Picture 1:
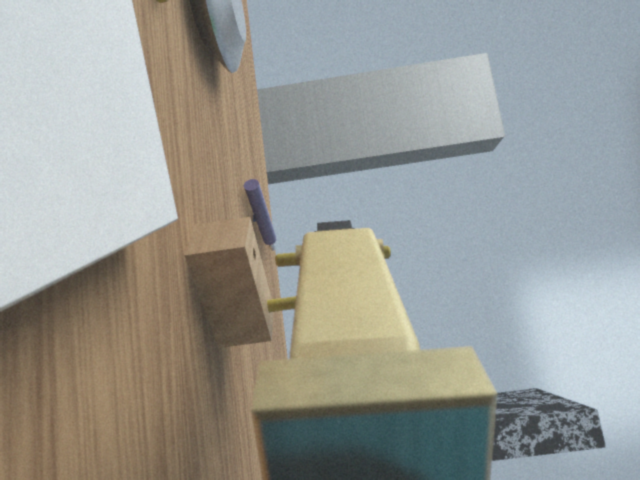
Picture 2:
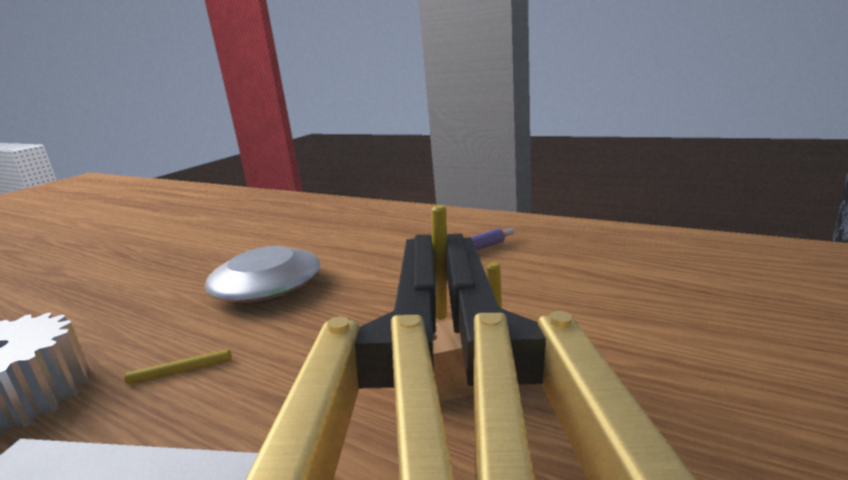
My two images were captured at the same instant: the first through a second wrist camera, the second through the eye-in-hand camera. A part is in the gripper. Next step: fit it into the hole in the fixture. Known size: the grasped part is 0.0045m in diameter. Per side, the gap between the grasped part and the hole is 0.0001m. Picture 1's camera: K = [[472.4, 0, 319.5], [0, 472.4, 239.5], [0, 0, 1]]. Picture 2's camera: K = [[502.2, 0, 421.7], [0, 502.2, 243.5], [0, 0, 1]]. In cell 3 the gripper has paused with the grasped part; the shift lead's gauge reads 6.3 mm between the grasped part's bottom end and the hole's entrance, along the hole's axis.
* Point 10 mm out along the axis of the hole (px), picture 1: (284, 250)
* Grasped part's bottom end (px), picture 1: (275, 260)
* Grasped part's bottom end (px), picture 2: (440, 317)
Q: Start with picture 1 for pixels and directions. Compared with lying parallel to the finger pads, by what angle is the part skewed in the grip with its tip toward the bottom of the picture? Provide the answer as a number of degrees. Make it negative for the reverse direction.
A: 0
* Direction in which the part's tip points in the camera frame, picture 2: [0.02, 0.93, 0.37]
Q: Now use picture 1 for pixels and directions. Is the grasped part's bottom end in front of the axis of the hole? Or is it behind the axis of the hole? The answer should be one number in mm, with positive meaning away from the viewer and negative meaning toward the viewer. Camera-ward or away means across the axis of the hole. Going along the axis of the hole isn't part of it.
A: +2.8
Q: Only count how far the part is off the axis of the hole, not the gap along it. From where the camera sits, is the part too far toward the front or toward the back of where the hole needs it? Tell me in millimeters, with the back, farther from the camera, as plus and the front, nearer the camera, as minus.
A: +2.8 mm
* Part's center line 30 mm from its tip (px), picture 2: (439, 232)
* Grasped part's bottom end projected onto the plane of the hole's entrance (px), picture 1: (257, 263)
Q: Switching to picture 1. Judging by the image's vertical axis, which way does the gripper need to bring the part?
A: Up
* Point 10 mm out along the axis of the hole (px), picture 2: (427, 311)
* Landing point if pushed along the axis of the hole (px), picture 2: (441, 334)
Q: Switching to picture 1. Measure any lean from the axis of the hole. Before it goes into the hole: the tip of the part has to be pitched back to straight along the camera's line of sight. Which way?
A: Away from the lens
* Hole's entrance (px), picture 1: (254, 254)
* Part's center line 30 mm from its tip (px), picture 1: (365, 253)
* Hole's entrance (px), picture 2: (430, 337)
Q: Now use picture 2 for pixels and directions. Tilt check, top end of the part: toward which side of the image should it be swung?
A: Left
